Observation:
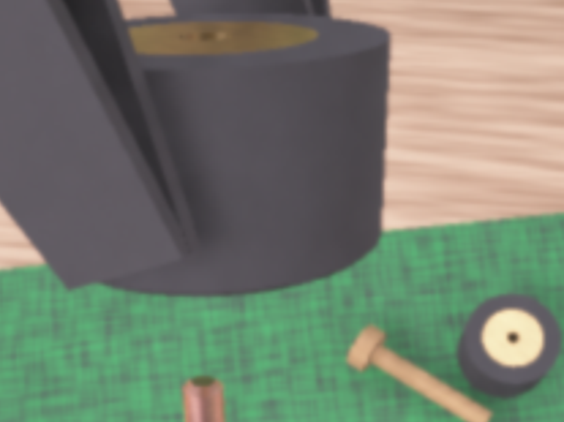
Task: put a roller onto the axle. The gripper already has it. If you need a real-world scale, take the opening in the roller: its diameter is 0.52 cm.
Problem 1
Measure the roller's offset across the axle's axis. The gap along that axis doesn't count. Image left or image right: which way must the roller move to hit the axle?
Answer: Image left
